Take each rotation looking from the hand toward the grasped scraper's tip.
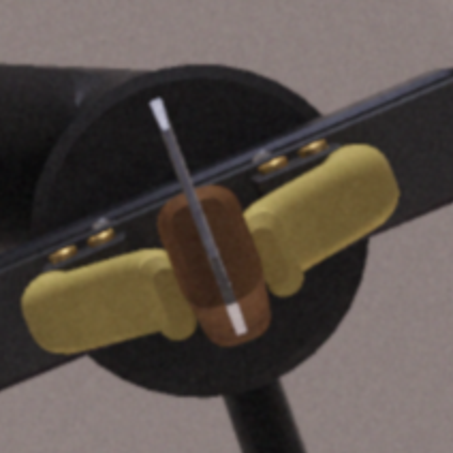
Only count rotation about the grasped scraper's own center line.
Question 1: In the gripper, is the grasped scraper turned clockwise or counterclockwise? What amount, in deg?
Counterclockwise, 3°

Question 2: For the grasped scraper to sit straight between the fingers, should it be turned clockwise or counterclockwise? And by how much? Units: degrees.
Clockwise, 3°
